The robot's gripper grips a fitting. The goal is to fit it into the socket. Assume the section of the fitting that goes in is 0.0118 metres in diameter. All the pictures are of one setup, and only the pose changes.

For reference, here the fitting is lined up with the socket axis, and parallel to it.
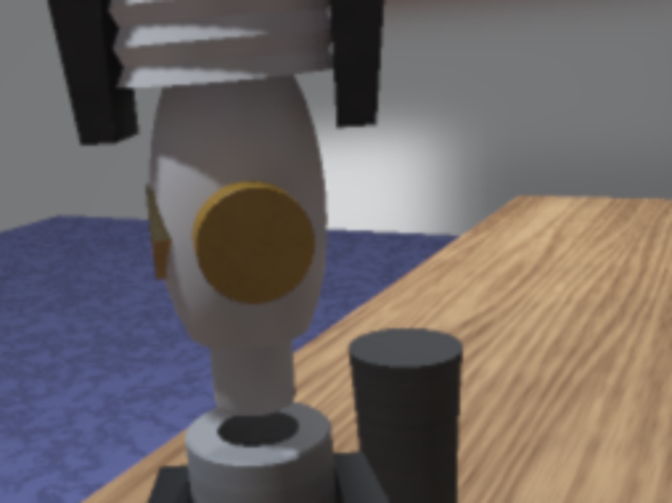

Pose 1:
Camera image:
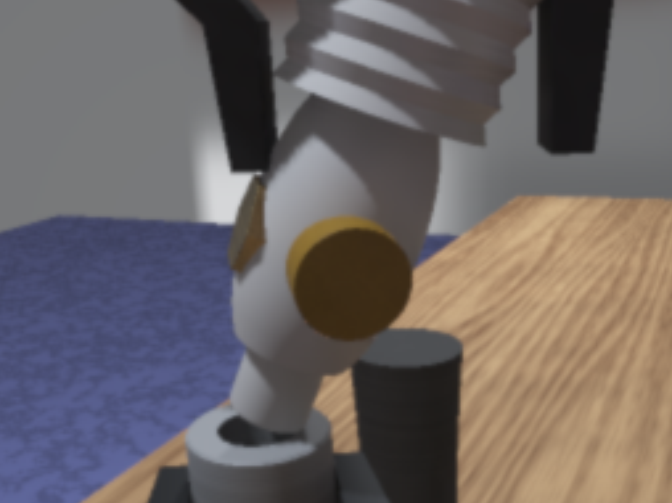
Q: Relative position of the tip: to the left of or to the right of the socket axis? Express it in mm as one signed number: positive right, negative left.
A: 1.5
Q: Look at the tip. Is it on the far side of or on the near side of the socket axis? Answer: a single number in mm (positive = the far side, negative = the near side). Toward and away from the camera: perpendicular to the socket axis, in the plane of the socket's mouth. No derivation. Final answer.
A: -0.2
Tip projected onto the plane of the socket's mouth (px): [268, 427]

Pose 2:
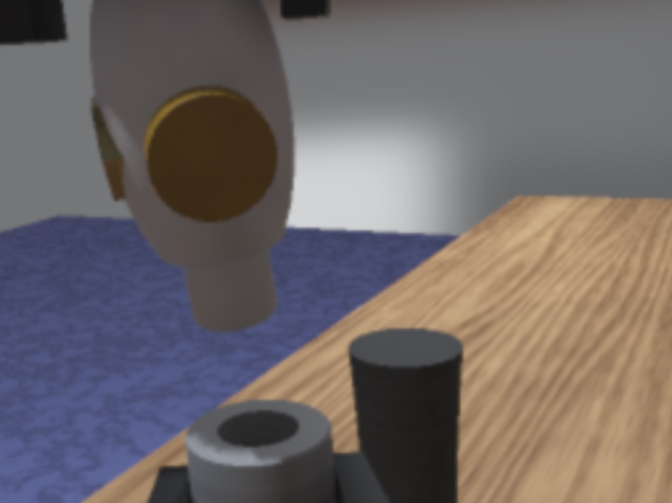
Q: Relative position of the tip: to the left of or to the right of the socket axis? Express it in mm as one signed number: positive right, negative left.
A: -1.7
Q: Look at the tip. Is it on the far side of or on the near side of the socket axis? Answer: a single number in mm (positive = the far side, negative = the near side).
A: -2.5
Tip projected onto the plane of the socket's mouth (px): [247, 436]

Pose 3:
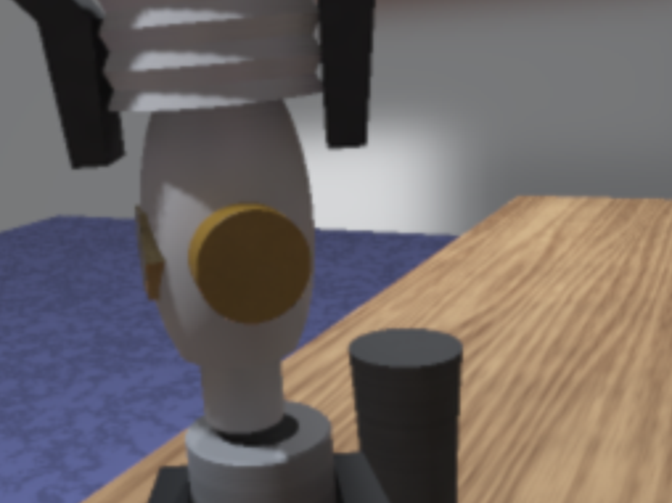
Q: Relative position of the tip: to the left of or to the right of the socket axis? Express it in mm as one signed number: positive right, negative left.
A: -1.7
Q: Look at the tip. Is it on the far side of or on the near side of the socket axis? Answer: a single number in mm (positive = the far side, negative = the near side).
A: 0.9
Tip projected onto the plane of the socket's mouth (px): [246, 426]

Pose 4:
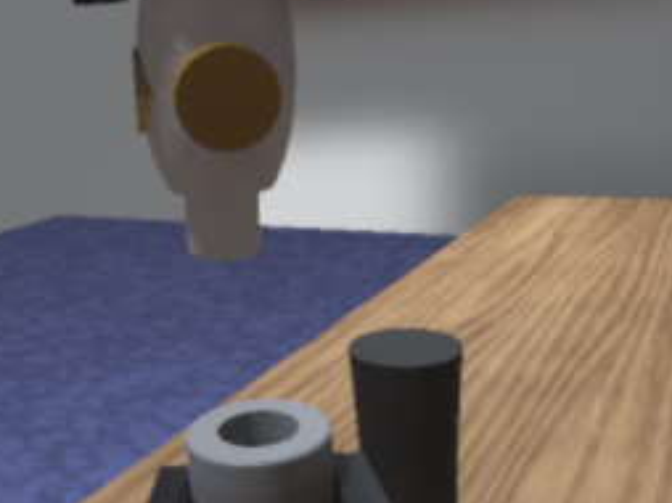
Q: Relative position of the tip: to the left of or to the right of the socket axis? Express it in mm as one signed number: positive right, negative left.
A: -2.8
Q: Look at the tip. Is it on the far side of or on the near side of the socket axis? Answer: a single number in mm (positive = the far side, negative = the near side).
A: 19.1
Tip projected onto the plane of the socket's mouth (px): [236, 380]
